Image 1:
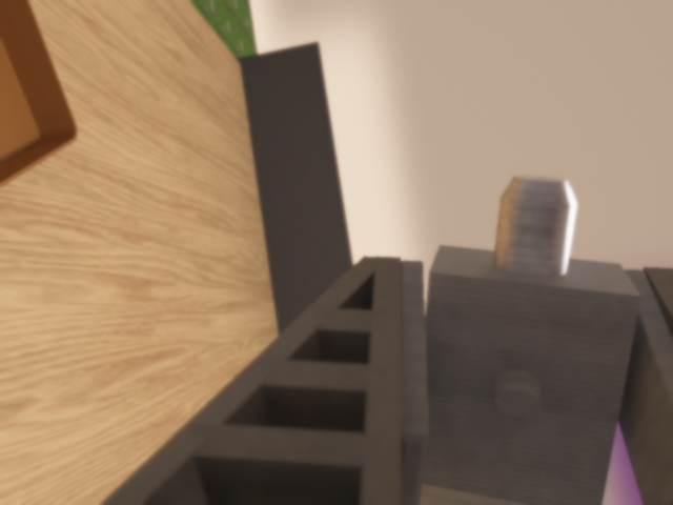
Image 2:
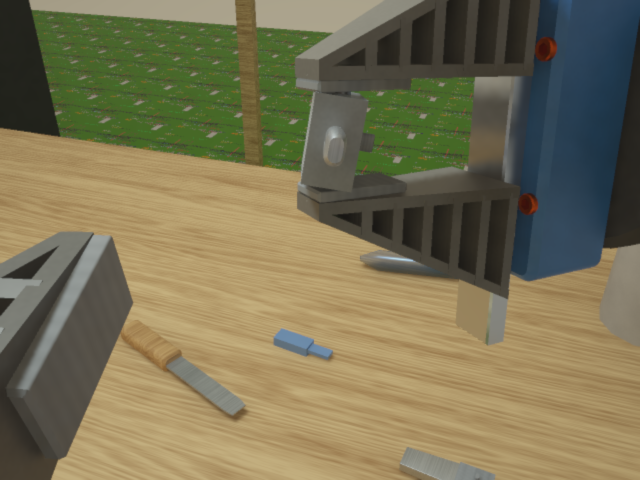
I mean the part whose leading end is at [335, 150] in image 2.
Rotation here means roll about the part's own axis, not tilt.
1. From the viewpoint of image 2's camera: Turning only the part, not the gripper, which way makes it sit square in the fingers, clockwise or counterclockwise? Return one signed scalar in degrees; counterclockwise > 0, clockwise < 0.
10
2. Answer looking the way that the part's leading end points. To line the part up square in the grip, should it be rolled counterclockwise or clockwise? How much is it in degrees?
Clockwise, 10°
